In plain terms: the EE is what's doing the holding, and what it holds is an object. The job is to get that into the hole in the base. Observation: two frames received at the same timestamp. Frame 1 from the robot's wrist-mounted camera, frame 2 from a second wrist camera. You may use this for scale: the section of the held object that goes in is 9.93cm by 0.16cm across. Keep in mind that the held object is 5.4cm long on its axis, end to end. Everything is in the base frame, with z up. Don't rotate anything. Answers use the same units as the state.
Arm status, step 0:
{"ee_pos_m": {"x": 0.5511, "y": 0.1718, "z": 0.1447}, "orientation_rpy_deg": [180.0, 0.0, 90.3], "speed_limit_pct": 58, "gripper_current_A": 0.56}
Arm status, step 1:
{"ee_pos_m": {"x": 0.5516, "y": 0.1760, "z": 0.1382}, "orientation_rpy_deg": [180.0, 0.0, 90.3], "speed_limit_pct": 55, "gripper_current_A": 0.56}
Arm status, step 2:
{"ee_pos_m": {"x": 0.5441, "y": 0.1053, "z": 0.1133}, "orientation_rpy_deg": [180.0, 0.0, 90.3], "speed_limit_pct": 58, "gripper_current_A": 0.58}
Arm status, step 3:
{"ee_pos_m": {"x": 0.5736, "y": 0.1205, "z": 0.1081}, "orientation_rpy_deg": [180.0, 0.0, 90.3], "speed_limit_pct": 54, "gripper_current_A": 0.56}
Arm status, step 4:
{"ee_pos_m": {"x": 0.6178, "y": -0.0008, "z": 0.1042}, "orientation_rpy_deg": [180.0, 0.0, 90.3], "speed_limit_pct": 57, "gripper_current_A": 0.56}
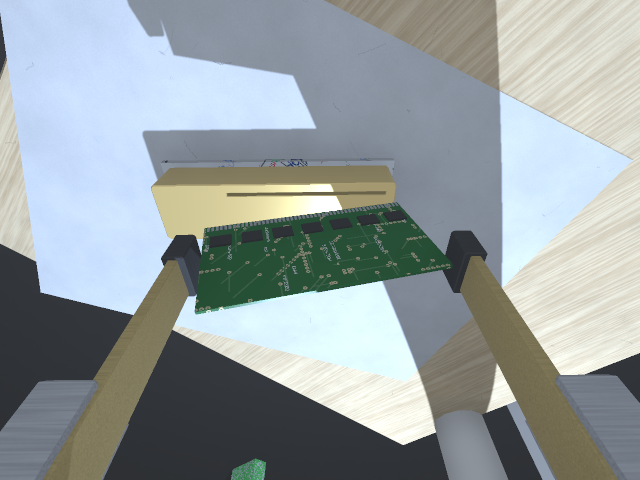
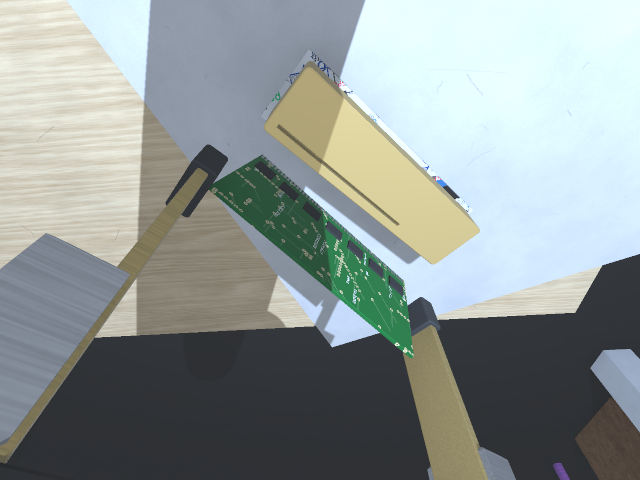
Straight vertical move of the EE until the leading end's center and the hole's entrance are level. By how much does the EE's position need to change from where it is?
{"x": 0.0000, "y": 0.0000, "z": -0.0395}
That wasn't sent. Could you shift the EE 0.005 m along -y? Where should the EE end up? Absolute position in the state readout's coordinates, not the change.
{"x": 0.6178, "y": -0.0058, "z": 0.1042}
